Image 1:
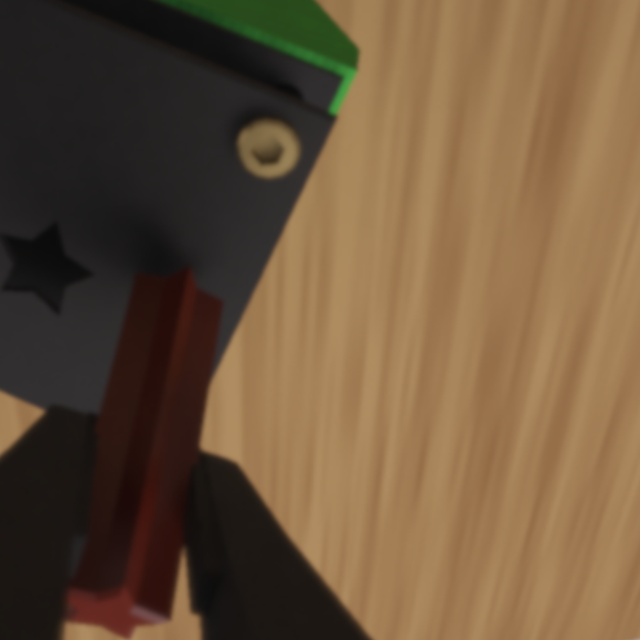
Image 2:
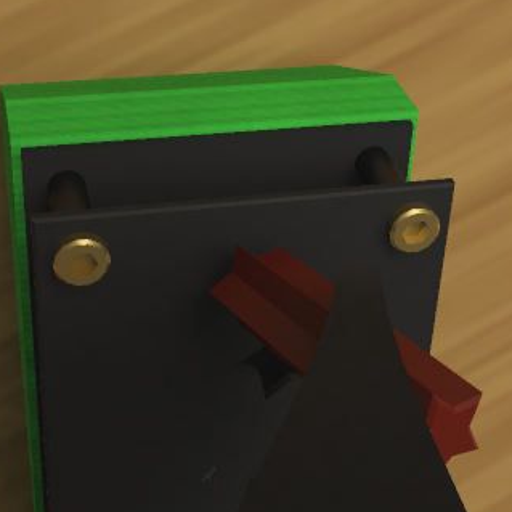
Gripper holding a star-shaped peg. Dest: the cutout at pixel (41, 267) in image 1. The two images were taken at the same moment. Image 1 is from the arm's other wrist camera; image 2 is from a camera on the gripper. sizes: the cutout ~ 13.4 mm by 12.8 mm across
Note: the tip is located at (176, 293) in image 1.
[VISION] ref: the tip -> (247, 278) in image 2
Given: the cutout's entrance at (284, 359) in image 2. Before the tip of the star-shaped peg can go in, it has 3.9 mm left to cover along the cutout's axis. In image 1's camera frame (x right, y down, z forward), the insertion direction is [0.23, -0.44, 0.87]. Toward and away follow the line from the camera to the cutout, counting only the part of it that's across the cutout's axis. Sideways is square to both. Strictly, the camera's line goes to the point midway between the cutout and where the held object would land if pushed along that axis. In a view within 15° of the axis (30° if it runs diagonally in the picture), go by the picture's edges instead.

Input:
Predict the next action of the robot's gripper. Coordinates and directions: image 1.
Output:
Swing the star-shaped peg's back end 10 degrees left and 16 degrees closer to the camera, pivoting on its tip. Shift the star-shaped peg 0.016 m left and 0.009 m farther from the camera. Then guide it straight in.
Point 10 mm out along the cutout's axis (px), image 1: (13, 305)
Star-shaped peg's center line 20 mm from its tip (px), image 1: (146, 434)
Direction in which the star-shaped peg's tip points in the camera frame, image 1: [0.18, -0.70, 0.69]
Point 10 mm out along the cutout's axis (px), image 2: (303, 408)
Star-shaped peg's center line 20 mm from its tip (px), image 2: (338, 350)
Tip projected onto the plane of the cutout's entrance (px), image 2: (240, 260)
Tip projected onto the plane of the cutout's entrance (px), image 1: (182, 278)
